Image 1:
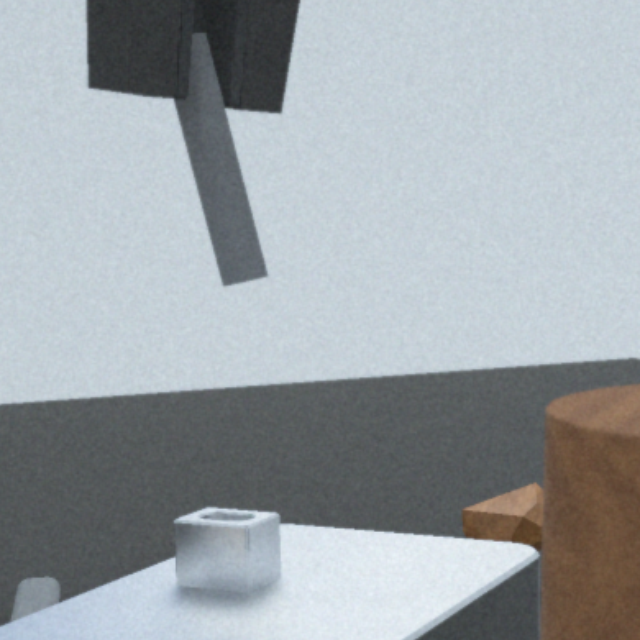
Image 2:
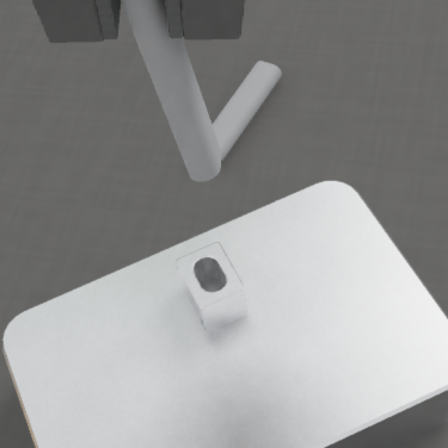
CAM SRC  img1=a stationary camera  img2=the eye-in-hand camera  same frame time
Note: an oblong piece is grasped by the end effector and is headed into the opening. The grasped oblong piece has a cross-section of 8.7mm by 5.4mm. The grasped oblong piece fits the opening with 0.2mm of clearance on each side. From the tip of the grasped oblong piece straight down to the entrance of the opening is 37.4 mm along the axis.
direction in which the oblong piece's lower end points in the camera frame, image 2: [0.29, 0.61, 0.73]
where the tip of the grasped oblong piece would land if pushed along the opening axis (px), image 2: [227, 279]
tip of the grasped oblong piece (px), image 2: [205, 163]
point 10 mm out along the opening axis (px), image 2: [203, 247]
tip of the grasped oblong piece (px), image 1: [245, 281]
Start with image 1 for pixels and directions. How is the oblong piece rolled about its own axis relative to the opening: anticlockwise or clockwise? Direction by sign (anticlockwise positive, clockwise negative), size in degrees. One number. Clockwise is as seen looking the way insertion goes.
-25
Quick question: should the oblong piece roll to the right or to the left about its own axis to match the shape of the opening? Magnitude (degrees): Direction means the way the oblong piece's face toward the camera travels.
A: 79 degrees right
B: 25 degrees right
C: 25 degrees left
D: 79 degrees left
B
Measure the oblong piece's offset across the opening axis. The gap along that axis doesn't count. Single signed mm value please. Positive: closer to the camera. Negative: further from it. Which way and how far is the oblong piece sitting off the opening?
-0.7
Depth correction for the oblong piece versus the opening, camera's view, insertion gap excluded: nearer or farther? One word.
nearer
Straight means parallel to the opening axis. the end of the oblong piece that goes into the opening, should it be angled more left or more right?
left
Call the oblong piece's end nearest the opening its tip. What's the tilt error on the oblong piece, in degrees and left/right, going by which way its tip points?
13° right
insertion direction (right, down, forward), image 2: [0.14, 0.50, 0.86]
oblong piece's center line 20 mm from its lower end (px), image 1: [212, 155]
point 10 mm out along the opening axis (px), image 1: [224, 454]
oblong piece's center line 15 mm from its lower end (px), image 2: [179, 92]
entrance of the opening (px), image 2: [209, 273]
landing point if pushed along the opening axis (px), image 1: [253, 514]
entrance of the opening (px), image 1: [227, 516]
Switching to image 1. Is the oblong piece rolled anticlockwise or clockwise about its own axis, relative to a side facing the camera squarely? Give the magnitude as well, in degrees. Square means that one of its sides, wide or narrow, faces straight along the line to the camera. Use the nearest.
33 degrees anticlockwise
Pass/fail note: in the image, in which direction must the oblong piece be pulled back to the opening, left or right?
Left
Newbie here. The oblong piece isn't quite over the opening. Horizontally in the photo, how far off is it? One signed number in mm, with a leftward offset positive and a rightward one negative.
-4.2 mm
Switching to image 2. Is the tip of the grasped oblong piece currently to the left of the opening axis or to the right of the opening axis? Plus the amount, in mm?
3.5 mm right
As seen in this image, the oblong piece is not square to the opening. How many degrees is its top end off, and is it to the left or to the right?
7 degrees, to the left
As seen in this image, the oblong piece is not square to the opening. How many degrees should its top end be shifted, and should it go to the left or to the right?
7 degrees, to the right
